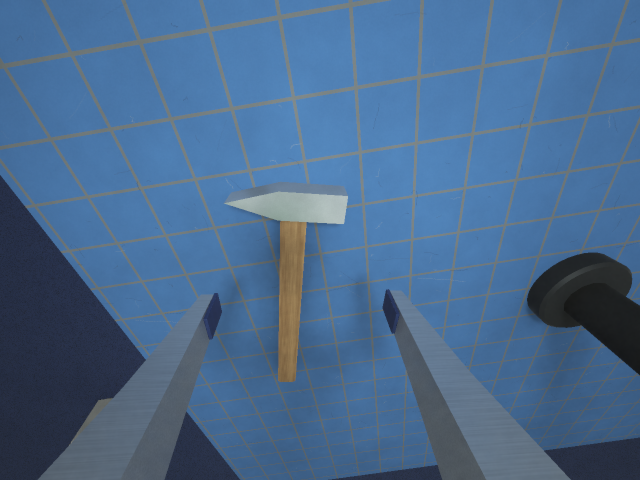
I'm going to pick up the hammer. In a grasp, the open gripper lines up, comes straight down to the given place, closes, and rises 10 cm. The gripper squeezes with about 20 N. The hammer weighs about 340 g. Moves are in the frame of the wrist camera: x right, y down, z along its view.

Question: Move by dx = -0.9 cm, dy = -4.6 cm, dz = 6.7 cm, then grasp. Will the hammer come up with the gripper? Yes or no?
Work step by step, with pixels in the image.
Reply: Open fingertips: [240, 229] and [355, 228]
Their height above the table: 0.6 cm
Way in: clear.
The fingers overlap it by 1.2 cm from their tips.
Width at the pads: 2.0 cm
Once gripped, the pads press on it head-on.
Weight: about 340 g
Center of mass: [296, 220], 1.1 cm horizontally from the middle of where it's gripped
The pads can hold that.
Answer: Yes

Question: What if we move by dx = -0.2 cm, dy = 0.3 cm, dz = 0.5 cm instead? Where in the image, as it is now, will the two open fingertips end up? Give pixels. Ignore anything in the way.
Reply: [220, 305] and [378, 301]

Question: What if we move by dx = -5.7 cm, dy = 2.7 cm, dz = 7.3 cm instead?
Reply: [187, 312] and [299, 310]

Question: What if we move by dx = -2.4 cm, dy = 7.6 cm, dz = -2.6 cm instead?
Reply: [150, 470] and [349, 457]

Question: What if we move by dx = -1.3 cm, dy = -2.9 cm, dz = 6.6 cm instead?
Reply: [235, 249] and [350, 248]

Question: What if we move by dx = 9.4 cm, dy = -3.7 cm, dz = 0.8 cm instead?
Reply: [376, 239] and [526, 238]

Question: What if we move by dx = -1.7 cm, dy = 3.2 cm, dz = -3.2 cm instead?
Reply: [156, 387] and [364, 378]

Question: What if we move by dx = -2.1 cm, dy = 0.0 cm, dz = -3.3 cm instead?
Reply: [145, 319] and [356, 313]

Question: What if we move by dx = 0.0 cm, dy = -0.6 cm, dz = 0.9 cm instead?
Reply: [226, 288] and [380, 285]
